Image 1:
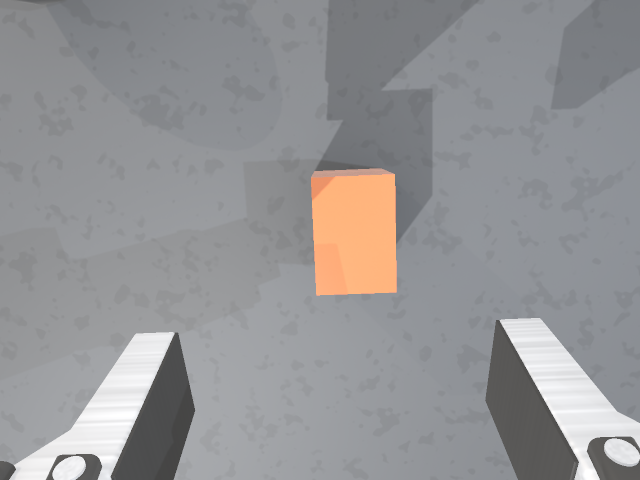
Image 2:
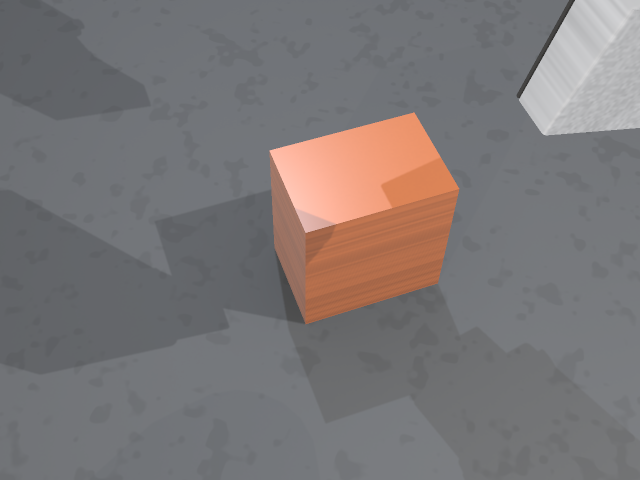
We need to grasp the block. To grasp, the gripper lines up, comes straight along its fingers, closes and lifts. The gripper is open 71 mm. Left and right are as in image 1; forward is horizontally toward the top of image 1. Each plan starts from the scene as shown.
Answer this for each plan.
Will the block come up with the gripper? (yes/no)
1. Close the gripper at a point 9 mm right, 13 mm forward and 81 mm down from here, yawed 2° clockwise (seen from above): yes
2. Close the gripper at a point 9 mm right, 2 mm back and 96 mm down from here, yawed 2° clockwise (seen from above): yes
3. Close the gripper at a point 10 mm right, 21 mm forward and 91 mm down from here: yes
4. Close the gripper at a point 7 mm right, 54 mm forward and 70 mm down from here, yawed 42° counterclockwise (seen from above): no
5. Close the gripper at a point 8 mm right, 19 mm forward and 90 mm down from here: yes
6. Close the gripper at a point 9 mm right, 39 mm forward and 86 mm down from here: yes
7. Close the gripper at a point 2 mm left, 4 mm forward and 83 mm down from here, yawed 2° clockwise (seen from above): yes
